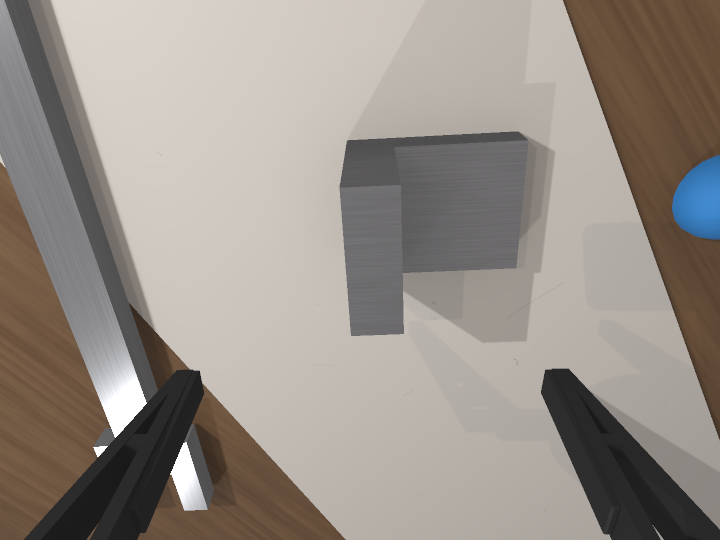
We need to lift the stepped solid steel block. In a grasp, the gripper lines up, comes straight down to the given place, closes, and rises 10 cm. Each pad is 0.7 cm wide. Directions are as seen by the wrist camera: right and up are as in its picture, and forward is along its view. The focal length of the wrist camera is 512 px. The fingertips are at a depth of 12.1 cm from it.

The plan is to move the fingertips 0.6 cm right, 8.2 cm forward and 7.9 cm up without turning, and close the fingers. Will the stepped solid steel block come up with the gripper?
No

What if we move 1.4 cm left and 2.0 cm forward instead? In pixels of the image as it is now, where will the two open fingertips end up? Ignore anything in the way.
[174, 365] and [464, 364]

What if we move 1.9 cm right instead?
[283, 381] and [625, 380]

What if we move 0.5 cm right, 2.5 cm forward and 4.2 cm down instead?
[245, 510] and [528, 510]

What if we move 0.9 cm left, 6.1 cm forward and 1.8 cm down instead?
[229, 395] and [454, 395]
